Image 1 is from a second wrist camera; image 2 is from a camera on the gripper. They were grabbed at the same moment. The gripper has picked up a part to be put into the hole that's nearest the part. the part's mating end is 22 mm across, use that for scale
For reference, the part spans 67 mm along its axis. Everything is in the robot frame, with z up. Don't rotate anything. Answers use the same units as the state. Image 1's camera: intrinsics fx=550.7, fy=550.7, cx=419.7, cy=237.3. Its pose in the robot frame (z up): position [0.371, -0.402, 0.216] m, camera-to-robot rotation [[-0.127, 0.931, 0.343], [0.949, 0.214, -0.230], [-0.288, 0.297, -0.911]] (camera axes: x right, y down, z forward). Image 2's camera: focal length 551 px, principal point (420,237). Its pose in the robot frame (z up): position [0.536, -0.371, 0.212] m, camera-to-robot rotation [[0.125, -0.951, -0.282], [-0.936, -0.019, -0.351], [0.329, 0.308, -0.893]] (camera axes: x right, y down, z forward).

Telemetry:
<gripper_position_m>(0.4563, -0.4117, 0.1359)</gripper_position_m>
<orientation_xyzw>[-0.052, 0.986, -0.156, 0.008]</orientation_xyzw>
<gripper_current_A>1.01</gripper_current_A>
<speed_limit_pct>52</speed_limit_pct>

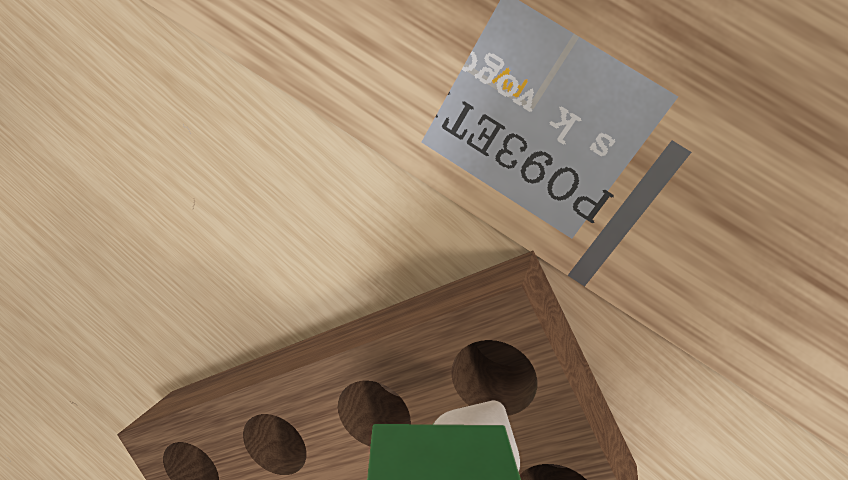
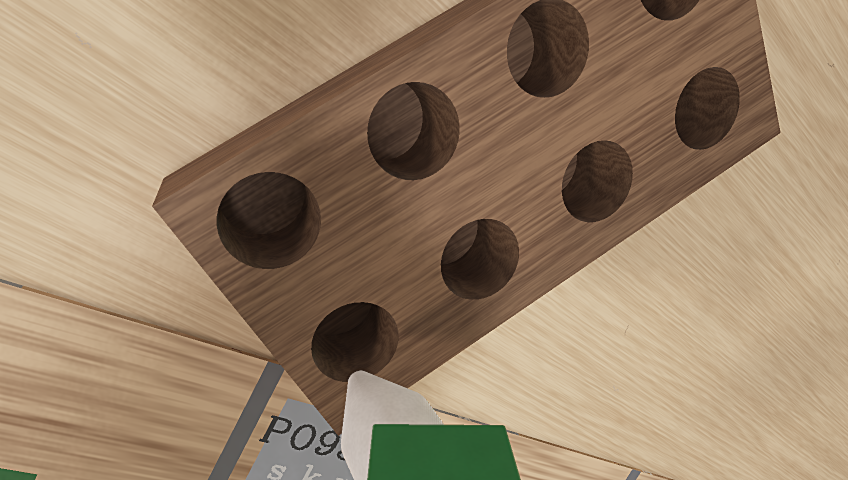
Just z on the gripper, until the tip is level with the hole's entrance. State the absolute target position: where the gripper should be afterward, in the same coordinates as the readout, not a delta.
(0.4563, -0.4117, 0.1195)

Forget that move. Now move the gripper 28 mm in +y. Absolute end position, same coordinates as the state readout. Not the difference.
(0.4563, -0.3837, 0.1359)

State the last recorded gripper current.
1.01 A
